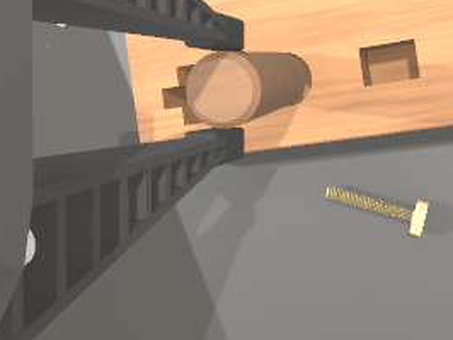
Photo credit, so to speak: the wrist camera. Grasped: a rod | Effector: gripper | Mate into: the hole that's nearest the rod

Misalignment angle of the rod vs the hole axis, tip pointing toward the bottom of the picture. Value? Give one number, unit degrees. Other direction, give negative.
-2.3

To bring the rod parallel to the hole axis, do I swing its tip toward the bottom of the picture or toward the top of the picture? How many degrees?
2.3° down

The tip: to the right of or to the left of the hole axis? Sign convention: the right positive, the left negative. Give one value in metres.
0.0001

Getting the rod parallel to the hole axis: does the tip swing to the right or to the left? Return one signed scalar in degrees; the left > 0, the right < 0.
-3.5

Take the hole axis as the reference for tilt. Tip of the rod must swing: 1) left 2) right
2

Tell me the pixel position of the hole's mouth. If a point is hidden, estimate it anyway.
(285, 79)

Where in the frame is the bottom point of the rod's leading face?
(280, 101)

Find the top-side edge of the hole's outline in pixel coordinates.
(285, 52)

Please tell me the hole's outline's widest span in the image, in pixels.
54

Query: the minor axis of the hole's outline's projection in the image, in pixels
52

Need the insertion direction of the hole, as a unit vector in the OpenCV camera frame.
[0.27, -0.02, 0.96]

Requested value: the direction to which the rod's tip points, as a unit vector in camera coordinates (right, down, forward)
[0.22, -0.06, 0.97]

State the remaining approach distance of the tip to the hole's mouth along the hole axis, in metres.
Can't tell exactly when looking along the axis: about 0.0000 to 0.0280 m. A side view would help.

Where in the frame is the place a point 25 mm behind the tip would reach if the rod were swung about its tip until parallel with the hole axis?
(262, 79)

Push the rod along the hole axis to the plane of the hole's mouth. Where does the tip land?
(285, 79)
